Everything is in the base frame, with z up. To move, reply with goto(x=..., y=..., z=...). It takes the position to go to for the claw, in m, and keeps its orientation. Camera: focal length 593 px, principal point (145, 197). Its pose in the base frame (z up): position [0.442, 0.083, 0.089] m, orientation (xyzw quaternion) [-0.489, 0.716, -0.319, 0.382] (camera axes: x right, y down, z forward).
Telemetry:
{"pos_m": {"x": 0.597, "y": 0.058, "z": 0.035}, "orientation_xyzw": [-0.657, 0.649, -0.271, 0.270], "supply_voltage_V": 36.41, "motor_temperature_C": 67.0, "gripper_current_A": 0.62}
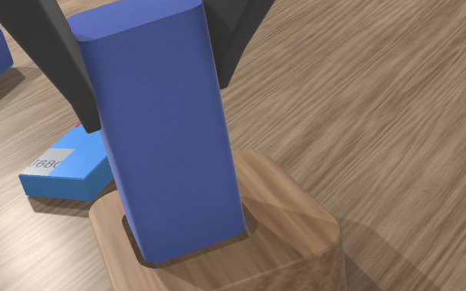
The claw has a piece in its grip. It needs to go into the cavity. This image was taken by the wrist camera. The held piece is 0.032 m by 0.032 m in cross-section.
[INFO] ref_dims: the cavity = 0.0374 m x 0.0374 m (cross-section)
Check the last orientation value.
[-0.657, 0.649, -0.271, 0.270]
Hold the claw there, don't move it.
goto(x=0.597, y=0.058, z=0.035)
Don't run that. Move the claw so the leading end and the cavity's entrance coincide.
goto(x=0.597, y=0.057, z=0.035)
